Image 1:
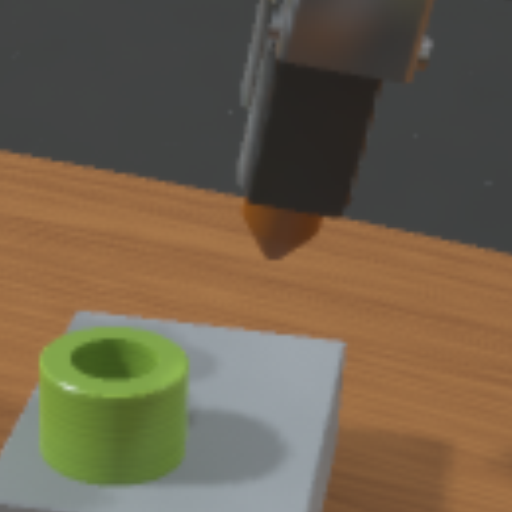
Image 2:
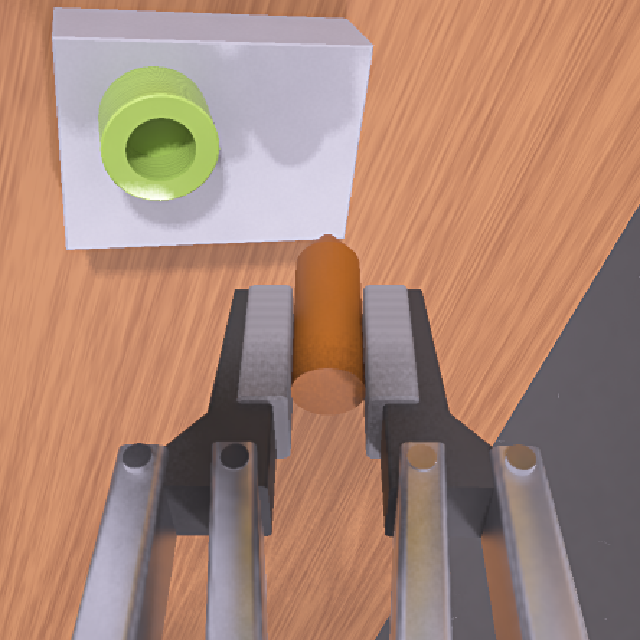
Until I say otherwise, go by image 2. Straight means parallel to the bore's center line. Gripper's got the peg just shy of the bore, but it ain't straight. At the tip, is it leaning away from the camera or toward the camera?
Toward
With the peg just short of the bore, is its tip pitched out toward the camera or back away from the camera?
Out toward the camera
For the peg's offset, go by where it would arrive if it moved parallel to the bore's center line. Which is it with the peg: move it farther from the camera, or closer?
Move it closer to the camera, 32.6 mm.
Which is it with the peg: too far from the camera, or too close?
Too far from the camera, 32.6 mm.
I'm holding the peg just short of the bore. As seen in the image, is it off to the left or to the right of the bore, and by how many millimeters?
To the right, 26.2 mm
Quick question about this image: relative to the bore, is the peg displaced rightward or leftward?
It's displaced rightward.
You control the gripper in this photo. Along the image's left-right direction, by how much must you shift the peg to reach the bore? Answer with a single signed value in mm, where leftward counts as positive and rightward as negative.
+26.2 mm
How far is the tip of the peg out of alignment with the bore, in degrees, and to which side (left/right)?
17.0 degrees, right
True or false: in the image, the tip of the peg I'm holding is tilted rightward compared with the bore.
True
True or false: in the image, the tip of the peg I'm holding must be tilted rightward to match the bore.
False
